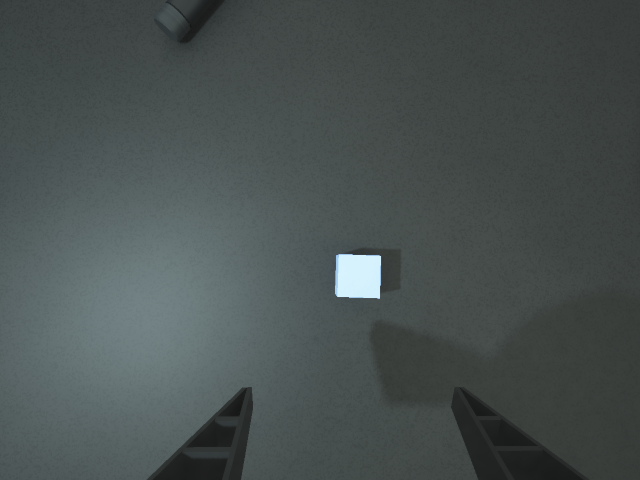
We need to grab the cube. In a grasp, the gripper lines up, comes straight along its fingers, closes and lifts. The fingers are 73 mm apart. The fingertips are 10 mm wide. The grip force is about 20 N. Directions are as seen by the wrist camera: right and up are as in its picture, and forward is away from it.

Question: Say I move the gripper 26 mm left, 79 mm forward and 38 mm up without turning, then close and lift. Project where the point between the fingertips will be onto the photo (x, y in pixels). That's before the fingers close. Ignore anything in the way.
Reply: (296, 273)

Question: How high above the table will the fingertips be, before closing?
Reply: 12 mm

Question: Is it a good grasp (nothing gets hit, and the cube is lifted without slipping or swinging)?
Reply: No.

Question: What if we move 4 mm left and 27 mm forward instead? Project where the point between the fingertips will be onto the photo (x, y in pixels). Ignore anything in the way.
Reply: (338, 371)

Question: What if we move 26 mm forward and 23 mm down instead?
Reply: (347, 424)

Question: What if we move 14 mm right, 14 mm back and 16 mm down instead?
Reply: (401, 465)

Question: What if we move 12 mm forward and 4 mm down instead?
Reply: (350, 394)

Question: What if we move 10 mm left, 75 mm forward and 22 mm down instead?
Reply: (323, 380)

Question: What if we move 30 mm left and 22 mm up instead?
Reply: (270, 337)

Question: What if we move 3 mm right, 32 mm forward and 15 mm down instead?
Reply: (354, 400)
